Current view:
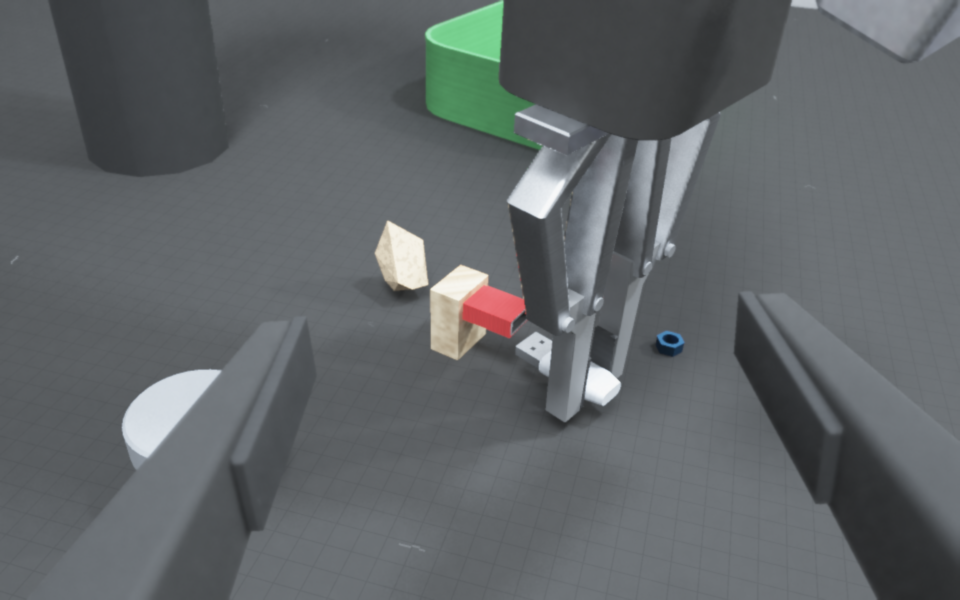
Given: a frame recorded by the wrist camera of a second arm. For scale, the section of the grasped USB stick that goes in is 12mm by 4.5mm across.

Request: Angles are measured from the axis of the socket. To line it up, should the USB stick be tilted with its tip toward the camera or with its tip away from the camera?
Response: Tilt it 6° with its tip toward the camera.

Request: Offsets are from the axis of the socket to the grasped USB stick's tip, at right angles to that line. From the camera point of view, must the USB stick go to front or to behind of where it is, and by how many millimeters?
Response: To front, 3.0 mm

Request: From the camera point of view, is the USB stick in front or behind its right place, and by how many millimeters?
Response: Behind, 3.0 mm

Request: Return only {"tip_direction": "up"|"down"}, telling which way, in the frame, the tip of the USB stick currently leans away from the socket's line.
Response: {"tip_direction": "up"}

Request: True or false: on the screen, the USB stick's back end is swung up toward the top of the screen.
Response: False

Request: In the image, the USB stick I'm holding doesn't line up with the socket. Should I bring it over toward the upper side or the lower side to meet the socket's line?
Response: upper

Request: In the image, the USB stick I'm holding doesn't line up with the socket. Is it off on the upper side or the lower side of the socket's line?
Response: lower
